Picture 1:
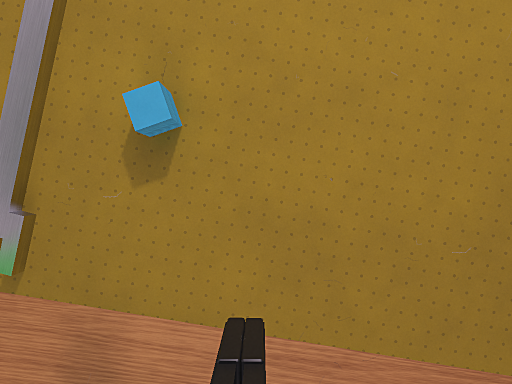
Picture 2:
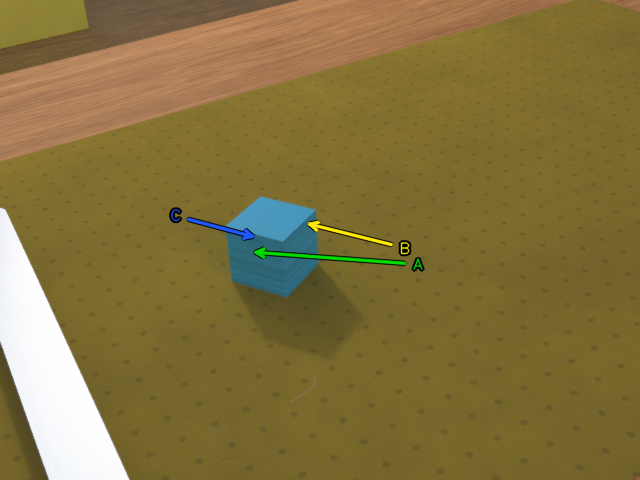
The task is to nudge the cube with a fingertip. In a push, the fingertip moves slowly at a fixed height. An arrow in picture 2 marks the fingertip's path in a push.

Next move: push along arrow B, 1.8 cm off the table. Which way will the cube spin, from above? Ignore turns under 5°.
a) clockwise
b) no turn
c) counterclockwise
c
